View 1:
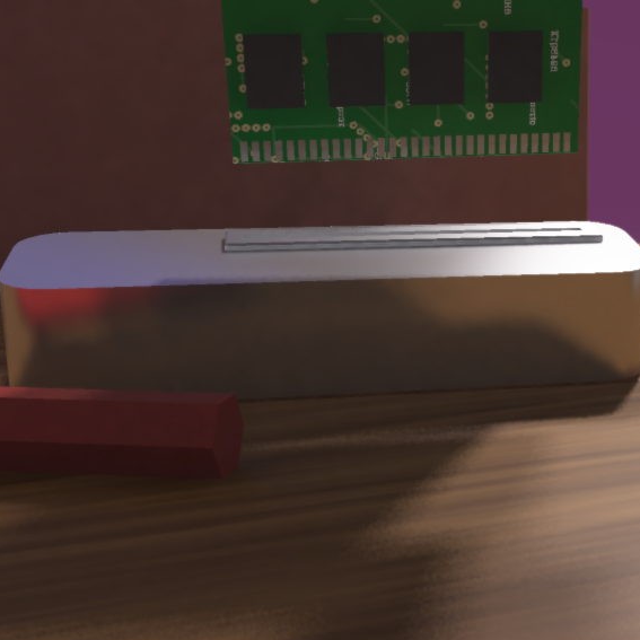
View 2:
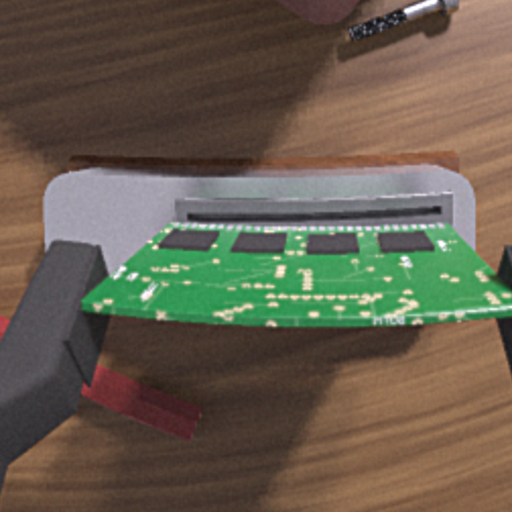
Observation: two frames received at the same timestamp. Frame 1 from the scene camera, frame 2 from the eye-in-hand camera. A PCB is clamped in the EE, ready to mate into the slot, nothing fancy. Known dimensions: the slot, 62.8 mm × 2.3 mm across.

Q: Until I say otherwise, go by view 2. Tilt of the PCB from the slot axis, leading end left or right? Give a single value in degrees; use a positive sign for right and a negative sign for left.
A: 2
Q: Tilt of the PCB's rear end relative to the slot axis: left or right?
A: left
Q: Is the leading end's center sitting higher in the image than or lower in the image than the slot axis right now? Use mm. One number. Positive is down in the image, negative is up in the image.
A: 0.5
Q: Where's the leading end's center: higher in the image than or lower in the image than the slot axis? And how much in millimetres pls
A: 0.5 mm lower
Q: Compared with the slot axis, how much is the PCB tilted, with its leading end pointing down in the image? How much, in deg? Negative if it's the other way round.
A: -3
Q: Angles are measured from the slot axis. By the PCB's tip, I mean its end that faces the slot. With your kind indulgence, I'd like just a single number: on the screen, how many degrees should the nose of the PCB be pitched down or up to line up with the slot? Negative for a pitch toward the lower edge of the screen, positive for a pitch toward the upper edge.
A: -3°
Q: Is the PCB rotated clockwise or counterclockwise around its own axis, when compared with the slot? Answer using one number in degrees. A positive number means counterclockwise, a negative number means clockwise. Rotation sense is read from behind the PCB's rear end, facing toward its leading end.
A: -1
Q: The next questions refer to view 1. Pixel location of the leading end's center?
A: [409, 157]
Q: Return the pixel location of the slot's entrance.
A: [417, 232]
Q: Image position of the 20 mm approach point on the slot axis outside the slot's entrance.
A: [418, 125]
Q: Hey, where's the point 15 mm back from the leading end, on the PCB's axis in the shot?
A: [407, 75]
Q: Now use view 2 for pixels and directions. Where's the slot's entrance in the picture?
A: [314, 217]
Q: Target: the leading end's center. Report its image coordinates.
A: [308, 230]
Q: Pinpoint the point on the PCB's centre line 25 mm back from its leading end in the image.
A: [306, 262]
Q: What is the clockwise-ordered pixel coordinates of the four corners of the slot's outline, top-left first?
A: [188, 212], [439, 205], [439, 214], [189, 221]
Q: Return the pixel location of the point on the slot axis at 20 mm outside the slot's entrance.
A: [316, 232]
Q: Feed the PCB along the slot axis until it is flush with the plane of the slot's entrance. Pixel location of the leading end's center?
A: [308, 219]
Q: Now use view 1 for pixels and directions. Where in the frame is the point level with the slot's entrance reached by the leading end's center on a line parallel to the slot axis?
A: [409, 233]
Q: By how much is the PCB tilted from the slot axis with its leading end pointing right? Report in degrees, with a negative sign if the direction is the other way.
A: 1
